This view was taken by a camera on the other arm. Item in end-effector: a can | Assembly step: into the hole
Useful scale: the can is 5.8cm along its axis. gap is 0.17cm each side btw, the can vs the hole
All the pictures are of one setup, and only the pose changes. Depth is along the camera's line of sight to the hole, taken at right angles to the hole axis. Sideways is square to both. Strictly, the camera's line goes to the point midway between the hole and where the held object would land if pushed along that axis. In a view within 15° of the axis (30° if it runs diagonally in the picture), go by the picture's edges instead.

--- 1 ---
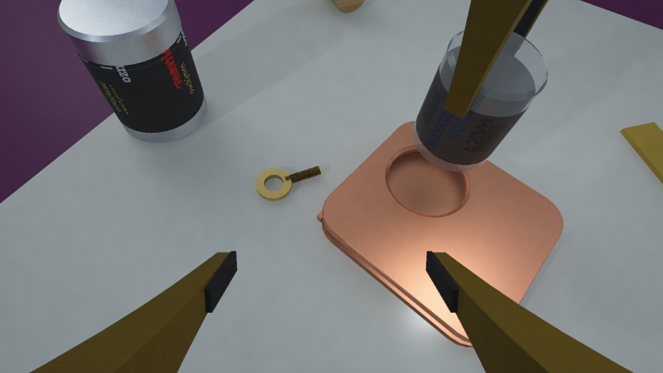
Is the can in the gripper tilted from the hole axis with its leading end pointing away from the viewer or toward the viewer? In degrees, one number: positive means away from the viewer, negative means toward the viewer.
2
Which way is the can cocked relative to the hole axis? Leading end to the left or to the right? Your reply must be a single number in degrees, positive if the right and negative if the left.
-3
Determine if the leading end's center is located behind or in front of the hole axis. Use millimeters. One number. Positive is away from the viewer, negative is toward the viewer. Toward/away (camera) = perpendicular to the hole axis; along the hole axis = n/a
12.5
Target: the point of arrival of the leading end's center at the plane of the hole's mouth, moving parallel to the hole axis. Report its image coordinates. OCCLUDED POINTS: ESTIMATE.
(438, 164)

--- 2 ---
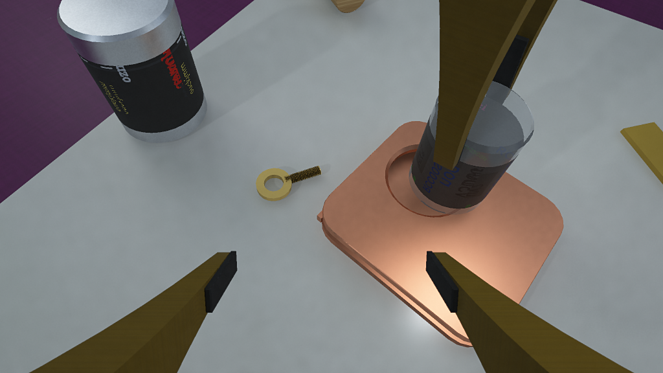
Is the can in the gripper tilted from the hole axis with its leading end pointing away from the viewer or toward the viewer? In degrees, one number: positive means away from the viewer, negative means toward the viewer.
0
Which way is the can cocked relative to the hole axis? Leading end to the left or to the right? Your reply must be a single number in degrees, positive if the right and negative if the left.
0
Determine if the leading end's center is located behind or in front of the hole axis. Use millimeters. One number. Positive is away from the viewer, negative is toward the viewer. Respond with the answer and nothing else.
-1.7
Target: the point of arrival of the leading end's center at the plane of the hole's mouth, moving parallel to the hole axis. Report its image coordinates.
(442, 188)

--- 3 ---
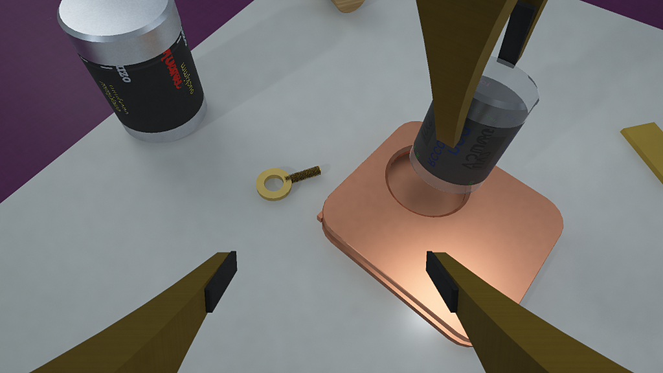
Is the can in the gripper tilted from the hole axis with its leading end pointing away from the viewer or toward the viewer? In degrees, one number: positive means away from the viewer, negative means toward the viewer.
-13
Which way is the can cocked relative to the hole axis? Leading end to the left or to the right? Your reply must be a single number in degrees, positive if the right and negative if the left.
-1
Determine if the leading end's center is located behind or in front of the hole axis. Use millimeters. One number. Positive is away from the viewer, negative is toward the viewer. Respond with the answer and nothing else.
4.2
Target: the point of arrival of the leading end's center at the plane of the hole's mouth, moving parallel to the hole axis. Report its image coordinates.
(439, 177)

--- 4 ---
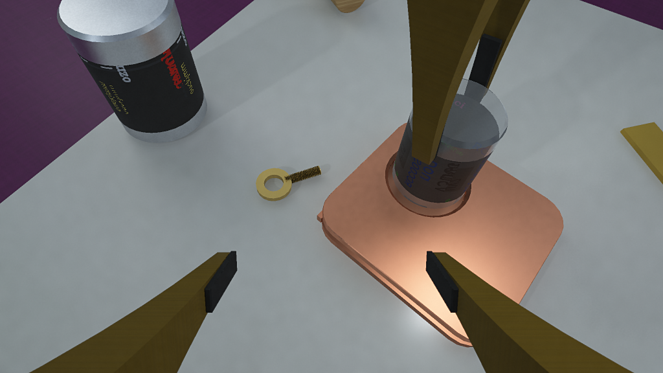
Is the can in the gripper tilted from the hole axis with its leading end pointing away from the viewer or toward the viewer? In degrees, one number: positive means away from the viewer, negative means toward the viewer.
0
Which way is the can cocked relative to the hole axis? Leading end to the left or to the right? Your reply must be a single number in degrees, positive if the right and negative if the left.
0
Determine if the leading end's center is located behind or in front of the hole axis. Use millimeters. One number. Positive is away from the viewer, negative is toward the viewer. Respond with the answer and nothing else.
0.0
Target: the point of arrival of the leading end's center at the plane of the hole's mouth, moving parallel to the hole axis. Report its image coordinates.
(428, 178)

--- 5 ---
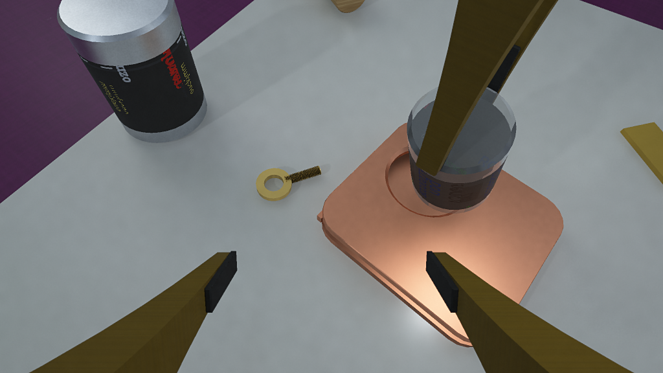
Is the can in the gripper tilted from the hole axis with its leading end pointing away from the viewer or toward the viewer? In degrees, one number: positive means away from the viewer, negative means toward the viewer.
17
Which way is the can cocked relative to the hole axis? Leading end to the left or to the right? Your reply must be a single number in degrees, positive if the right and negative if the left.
8
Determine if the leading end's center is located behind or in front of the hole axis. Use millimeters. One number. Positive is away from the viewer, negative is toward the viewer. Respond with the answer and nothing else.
-1.9
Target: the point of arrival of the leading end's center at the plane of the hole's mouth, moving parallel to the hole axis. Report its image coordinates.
(444, 189)

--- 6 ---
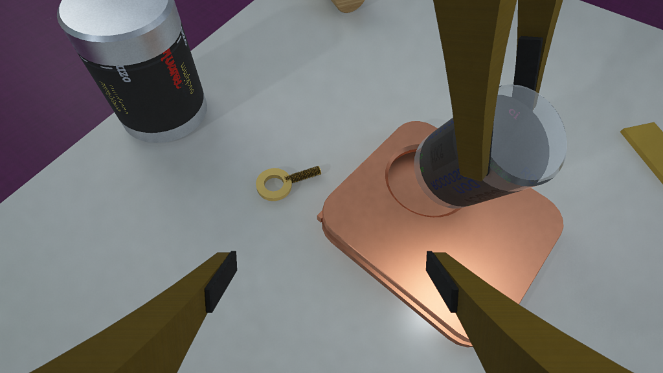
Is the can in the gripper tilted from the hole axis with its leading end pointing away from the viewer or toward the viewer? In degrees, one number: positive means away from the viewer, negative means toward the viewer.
11
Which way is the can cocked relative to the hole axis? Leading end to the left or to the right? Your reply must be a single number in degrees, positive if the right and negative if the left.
-18
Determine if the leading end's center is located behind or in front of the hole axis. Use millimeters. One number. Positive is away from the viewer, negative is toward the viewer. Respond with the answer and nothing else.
-1.4
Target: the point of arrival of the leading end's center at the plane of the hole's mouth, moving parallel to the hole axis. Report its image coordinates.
(440, 186)

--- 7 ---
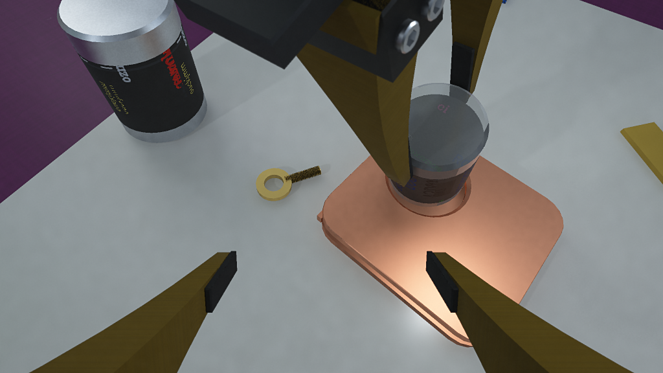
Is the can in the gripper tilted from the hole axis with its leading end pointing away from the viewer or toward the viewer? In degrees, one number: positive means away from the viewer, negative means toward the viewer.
16
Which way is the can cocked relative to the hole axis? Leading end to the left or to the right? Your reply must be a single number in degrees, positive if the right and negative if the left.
4
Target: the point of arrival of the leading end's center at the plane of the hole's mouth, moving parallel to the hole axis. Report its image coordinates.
(423, 177)

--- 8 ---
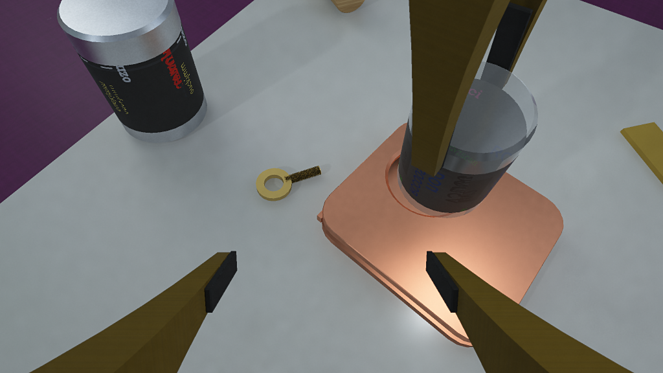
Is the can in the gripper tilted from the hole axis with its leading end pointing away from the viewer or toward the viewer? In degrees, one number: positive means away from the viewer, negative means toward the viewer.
9
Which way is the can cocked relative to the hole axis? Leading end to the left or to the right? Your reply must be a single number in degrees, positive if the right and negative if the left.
2
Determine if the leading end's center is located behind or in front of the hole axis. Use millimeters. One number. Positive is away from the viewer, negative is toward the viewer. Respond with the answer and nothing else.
-20.0
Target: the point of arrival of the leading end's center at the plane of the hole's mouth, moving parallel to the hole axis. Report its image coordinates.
(424, 209)
